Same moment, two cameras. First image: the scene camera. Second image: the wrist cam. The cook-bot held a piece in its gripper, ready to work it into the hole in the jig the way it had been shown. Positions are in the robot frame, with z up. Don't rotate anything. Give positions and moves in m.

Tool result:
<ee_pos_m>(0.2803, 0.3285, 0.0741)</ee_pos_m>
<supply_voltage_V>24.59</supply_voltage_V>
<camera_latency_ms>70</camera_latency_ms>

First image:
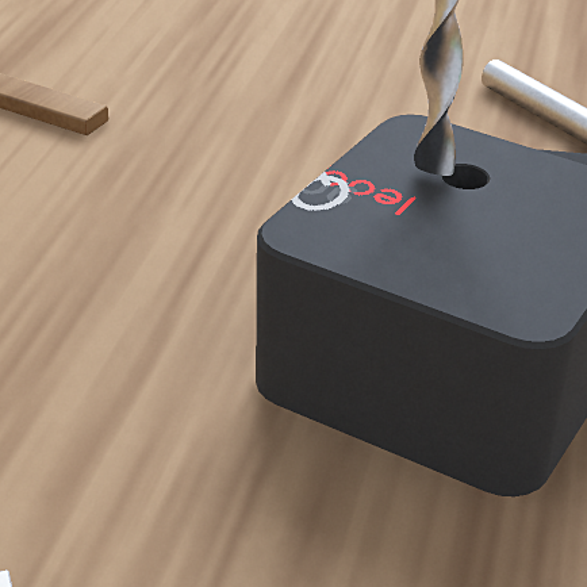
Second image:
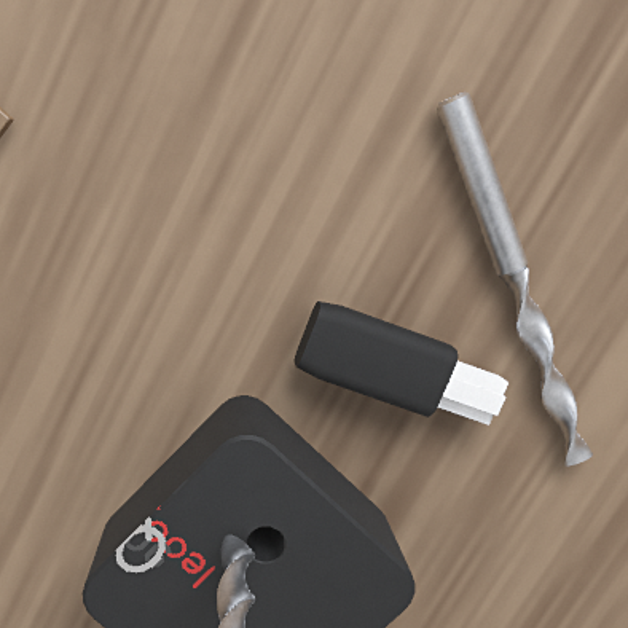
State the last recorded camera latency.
70 ms

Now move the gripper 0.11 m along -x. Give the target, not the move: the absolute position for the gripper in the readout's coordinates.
(0.1703, 0.3285, 0.0741)

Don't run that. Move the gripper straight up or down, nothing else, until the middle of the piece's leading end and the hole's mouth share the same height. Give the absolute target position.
(0.2803, 0.3285, 0.0722)
